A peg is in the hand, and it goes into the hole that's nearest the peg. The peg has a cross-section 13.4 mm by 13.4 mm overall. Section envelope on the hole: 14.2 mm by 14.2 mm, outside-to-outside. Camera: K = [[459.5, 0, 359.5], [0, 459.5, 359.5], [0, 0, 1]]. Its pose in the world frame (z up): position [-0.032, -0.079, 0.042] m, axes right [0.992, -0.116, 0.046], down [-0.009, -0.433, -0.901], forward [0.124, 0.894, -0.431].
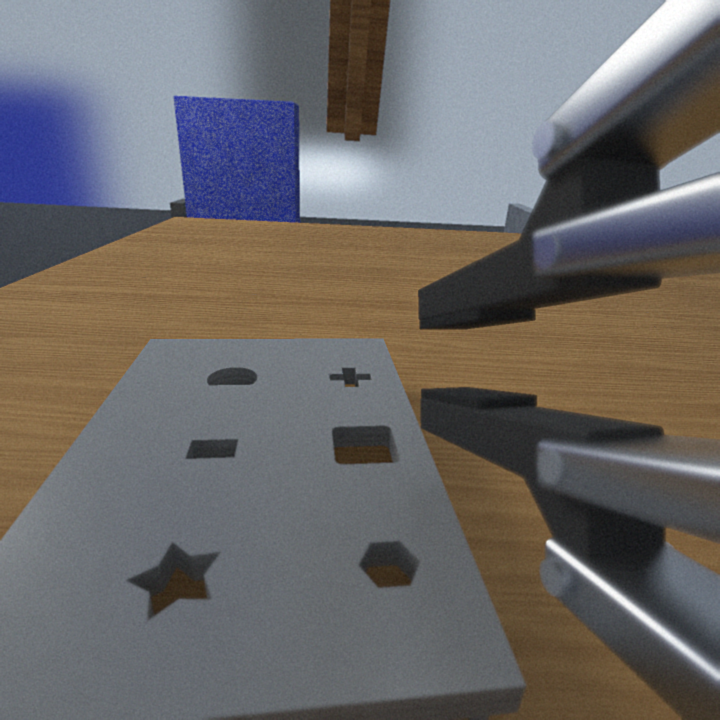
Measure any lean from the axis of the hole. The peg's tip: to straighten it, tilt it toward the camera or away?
Toward, by 21°.
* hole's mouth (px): [350, 376]
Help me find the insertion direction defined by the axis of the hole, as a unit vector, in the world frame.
[0.00, 0.00, -1.00]
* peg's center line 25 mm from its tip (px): [358, 18]
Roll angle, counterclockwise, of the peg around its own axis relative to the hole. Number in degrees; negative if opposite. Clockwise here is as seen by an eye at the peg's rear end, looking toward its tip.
-2
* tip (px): [351, 131]
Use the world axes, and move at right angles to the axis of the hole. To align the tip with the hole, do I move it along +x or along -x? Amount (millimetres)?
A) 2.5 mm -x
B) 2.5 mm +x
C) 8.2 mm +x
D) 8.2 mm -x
B
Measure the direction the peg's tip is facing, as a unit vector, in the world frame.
[0.00, 0.36, -0.93]
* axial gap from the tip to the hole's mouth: 74.9 mm
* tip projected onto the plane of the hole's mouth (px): [343, 376]
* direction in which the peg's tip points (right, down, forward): [-0.08, 0.68, 0.73]
